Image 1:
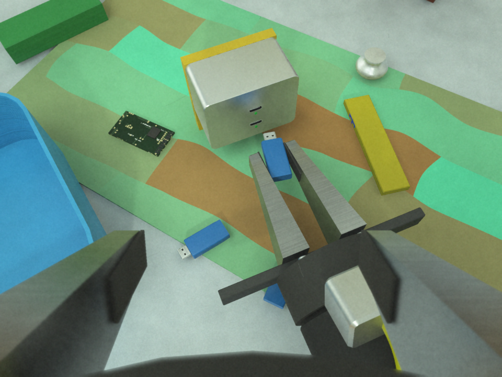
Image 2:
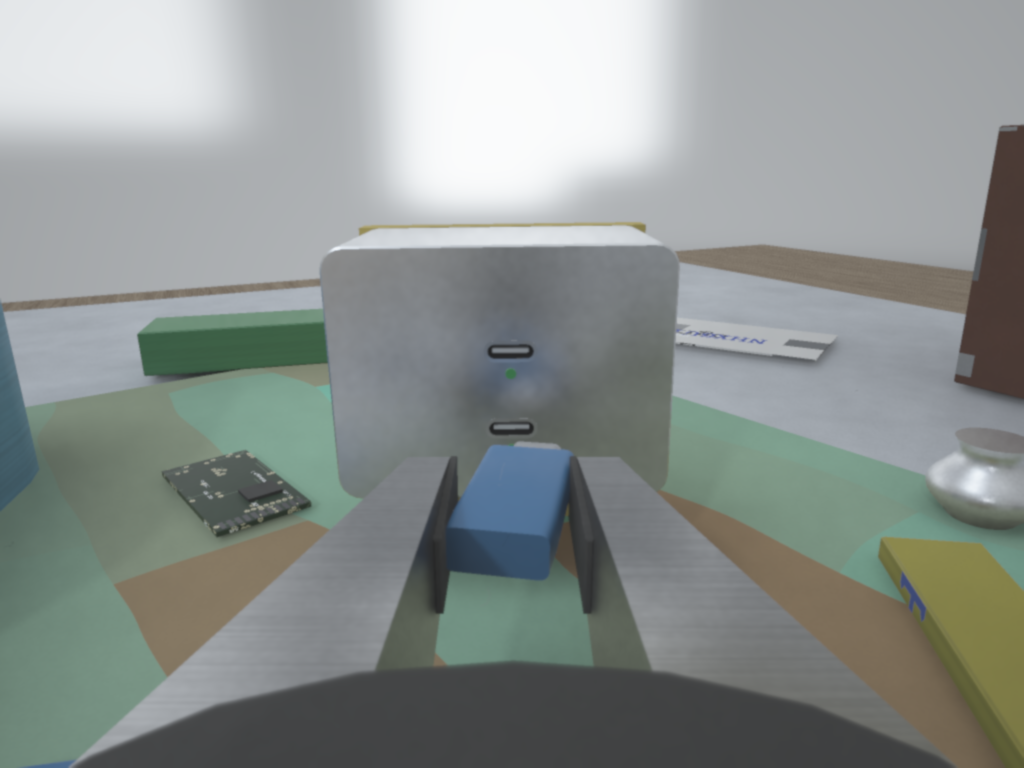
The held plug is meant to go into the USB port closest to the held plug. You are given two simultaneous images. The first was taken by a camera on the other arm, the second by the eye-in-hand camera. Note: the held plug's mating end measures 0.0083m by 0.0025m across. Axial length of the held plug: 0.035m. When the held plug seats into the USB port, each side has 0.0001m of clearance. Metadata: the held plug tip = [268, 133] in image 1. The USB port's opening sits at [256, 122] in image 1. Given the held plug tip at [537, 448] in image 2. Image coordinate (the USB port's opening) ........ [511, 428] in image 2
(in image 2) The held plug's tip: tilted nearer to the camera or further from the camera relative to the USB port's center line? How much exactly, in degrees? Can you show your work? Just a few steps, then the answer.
Tip at [537, 448]
30 mm back along its center line: [503, 533]
If it were straight, that would be at [544, 536]
The difference has a component of 1.7 px nearer to the camera
At about 6.7 px/mm, that's 1.7 / 6.7 = 0.3 mm
Its tail end leans asin(0.3 / 30) = 1° that way, so its tip points further from the camera
=> 1° further
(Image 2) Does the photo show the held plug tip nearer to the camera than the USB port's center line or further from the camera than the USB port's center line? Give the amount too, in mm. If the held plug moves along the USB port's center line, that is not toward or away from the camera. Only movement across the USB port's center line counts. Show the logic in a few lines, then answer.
Image 2: tip at [537, 448], USB port at [511, 428]
Image 1: tip at [268, 133], USB port at [256, 122]
Let g be the gap along the axis, d the offset away from image 2's camera, and s the offset to the right in image 2
s ≈ 4.5 mm
In image 2 it looks 3.5 mm out along the axis: 0.36 g + 0.93 d - 0.04 s = 3.5
In image 1 it looks 10.1 mm out along the axis: 0.84 g + 0.53 d + 0.12 s = 10.1
Solving: g = 11.8 mm, d = -0.6 mm
=> 0.6 mm nearer
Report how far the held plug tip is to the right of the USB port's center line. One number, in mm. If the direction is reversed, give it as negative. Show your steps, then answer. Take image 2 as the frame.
Tip at [537, 448], USB port at [511, 428]
Gap along the axis ≈ 11.7 mm
Pushed straight in, it lands at [535, 424]
Its miss has a component of 24.0 px to the right
Scale that way ≈ 5.29 px/mm
Offset = 24.0 / 5.29 = 4.5 mm
=> 4.5
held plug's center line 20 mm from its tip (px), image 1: [275, 158]
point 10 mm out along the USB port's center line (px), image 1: [261, 134]
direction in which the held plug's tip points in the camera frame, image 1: [-0.21, -0.87, 0.45]
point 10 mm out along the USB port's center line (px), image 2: [511, 448]
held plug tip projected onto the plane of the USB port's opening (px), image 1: [262, 120]
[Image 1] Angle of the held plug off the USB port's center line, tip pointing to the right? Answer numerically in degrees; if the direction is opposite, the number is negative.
10
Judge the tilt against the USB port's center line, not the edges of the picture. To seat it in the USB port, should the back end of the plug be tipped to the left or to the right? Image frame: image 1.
right
